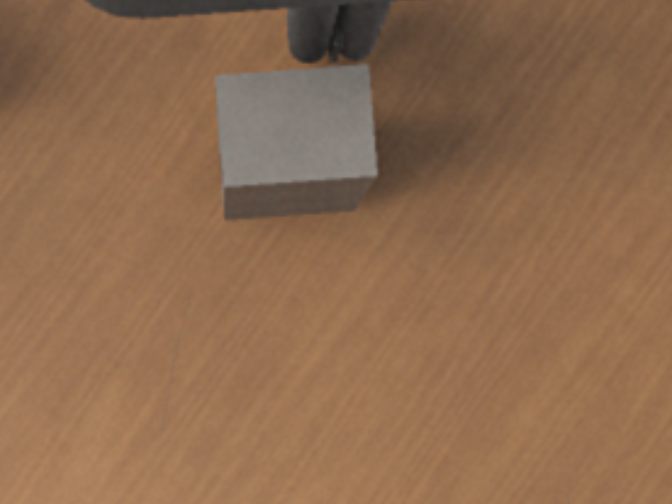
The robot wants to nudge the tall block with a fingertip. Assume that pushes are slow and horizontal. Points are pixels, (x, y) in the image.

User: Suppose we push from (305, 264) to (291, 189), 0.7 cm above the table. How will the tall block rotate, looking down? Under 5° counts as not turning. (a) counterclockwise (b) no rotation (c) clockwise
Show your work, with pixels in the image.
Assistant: In the image, it goes mostly up.
The center of mass is at (290, 148). Projected to the push's height, it's at (287, 165).
The push's line passes through the center of mass.
Pushing up, through the center of mass, slides it with almost no turn.
Answer: b
